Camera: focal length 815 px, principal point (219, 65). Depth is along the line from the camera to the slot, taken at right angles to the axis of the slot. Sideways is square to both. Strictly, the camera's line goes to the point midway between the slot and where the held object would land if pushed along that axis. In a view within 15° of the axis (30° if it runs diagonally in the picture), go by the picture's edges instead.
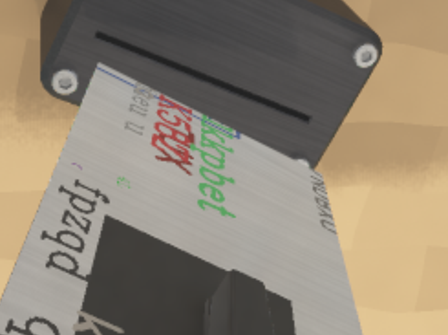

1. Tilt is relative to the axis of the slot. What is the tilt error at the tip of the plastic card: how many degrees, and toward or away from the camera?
7° away from the camera
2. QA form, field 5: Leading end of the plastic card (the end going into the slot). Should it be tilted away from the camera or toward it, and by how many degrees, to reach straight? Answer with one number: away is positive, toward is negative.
-7°
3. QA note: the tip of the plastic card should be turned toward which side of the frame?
Left
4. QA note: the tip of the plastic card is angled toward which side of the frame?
Right
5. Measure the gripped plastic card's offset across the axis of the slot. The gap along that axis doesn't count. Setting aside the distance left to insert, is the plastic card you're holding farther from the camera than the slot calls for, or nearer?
Farther
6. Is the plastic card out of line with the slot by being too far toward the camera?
No
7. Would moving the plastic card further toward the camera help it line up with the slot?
Yes
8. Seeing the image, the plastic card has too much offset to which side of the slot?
The left
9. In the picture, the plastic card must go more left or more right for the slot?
More right
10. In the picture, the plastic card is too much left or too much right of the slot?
Too much left
